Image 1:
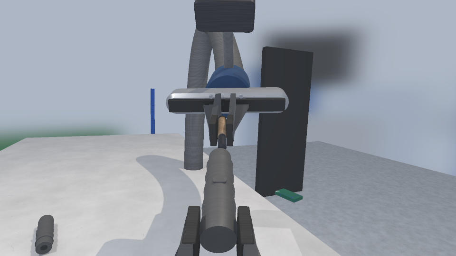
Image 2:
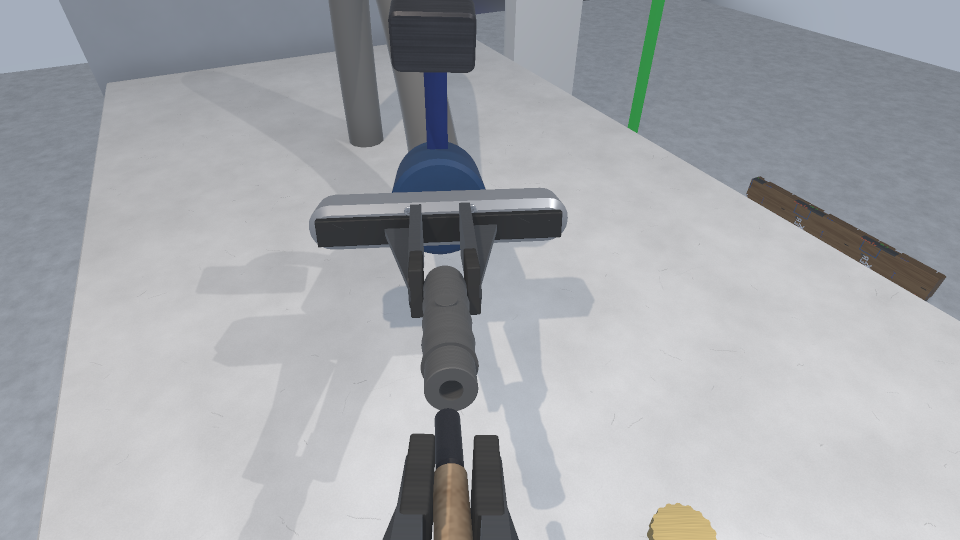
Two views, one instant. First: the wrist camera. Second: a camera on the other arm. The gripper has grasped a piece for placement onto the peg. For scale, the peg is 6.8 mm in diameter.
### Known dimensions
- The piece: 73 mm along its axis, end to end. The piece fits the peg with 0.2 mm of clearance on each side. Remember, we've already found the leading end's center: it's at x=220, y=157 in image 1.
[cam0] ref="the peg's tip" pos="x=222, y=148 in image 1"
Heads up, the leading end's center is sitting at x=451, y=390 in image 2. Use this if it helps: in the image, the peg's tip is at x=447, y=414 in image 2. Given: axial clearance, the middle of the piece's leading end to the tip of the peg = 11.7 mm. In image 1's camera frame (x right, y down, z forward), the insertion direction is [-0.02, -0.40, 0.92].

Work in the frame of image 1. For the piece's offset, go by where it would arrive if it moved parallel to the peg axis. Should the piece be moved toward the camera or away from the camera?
toward the camera

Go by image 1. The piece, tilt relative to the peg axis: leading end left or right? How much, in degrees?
0 degrees

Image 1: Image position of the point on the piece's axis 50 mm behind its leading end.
x=219, y=204

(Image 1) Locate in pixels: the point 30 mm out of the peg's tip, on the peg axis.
x=222, y=170

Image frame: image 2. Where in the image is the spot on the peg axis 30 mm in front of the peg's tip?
x=444, y=353

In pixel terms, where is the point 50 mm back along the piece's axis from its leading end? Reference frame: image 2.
x=446, y=309

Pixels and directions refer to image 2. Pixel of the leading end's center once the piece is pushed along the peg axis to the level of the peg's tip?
x=452, y=417

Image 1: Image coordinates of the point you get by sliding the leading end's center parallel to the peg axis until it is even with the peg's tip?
x=220, y=149

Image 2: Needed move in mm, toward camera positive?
1.0 mm

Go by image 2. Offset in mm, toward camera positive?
-1.0 mm
